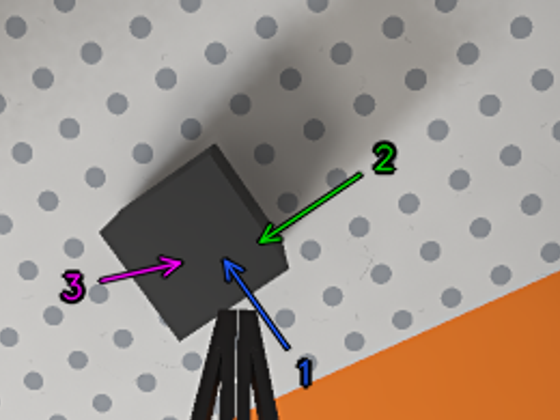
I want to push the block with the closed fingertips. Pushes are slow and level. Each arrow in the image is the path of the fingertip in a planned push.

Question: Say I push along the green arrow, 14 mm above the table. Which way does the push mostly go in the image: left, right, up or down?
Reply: left

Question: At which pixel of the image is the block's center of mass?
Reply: [198, 236]

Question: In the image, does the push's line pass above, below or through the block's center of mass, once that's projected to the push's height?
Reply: Below it

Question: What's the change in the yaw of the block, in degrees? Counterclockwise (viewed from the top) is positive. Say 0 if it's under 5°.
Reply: -26
